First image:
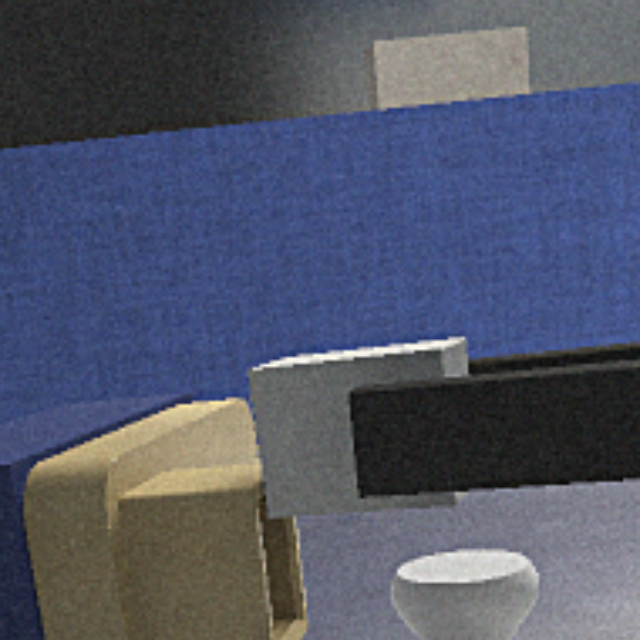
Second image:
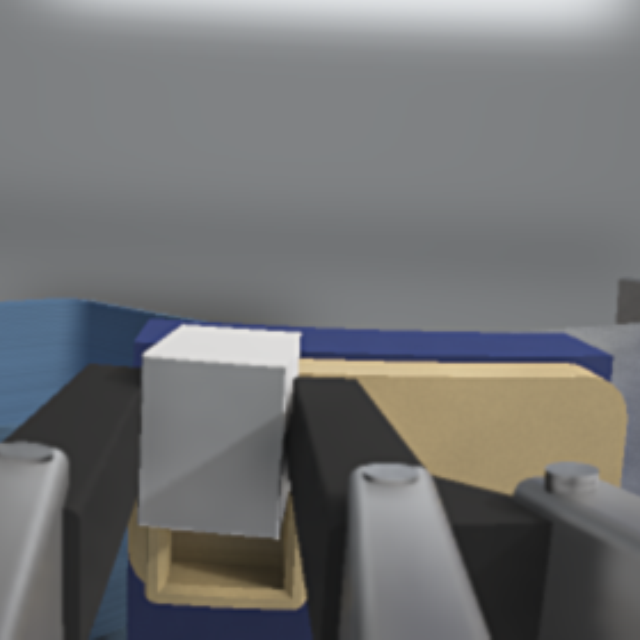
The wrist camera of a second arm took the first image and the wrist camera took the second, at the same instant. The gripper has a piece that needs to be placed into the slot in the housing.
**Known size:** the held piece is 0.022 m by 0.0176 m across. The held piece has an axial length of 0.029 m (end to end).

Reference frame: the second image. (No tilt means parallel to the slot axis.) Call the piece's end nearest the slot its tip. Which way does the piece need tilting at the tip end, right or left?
Left
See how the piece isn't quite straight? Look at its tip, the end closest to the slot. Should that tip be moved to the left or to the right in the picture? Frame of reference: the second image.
Left
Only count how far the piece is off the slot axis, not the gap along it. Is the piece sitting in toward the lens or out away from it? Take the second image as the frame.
in
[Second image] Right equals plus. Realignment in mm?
-0.6 mm
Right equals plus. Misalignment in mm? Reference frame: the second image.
0.6 mm
